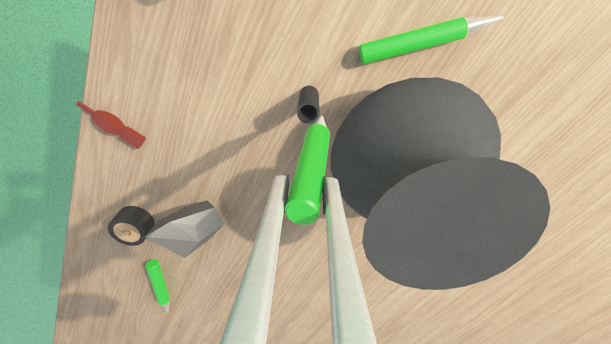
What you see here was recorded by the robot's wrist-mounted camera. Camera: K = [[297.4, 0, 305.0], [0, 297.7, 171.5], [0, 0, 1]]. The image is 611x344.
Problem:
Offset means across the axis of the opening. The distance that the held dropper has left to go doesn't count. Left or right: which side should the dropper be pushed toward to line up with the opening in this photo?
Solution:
left

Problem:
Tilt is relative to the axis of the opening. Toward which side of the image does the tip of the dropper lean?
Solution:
Right

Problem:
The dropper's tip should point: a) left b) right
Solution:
a

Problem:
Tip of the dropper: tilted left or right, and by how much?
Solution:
Right by 6°
